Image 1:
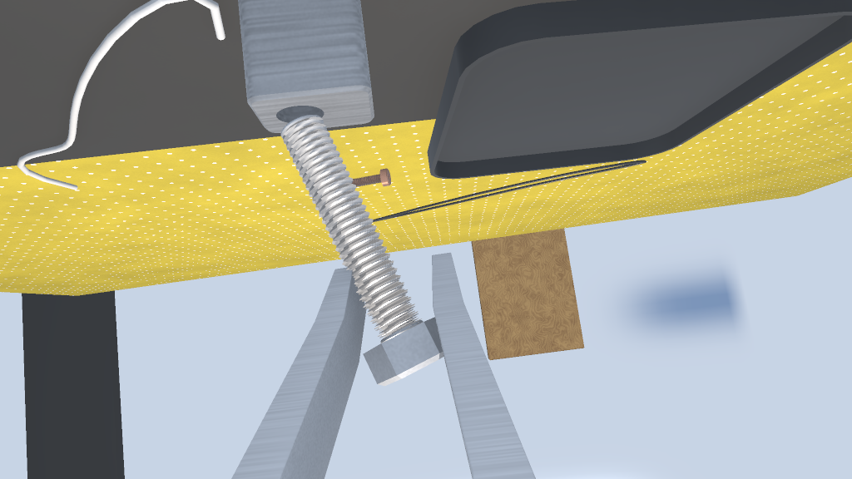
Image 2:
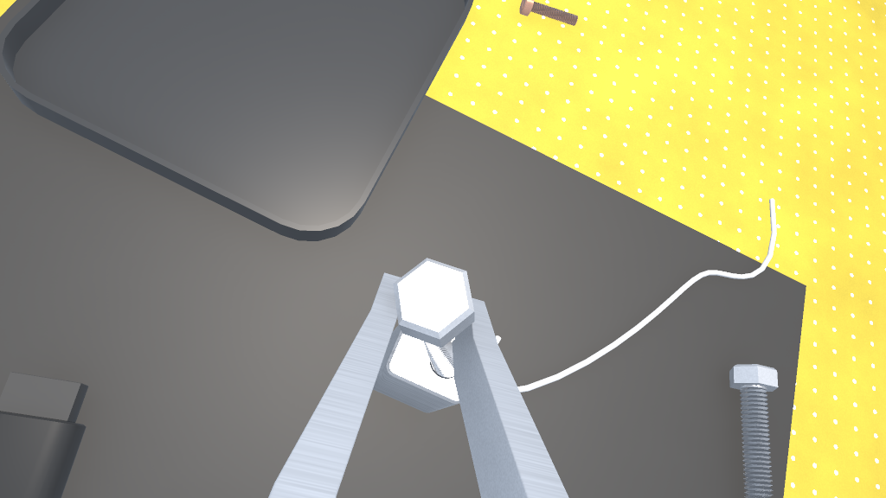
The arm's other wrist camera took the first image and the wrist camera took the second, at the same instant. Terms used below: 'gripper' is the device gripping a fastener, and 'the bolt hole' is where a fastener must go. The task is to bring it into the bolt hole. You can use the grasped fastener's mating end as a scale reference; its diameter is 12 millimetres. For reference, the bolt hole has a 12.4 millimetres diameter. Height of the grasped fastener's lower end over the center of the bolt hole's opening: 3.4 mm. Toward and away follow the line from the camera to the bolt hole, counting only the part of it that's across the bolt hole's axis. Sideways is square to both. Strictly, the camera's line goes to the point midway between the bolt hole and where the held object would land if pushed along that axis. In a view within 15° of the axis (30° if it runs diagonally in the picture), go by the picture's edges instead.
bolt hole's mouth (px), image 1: (300, 114)
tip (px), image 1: (301, 126)
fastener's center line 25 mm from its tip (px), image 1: (341, 209)
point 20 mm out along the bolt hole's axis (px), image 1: (308, 188)
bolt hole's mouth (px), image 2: (446, 361)
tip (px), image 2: (448, 361)
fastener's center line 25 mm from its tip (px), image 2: (443, 342)
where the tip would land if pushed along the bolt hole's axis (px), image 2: (445, 362)
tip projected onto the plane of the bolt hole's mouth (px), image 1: (299, 113)
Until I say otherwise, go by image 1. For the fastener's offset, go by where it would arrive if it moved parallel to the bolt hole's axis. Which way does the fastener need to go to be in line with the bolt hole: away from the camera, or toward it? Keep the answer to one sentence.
It needs to go away from the camera.
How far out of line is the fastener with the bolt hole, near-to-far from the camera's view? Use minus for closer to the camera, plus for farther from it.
-0.7 mm
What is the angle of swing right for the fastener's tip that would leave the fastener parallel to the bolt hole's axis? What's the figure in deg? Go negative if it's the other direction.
+19
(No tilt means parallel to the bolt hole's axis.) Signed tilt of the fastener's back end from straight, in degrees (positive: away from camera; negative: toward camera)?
-6°
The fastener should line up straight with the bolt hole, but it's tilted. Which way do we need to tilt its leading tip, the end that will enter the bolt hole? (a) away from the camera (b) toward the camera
b
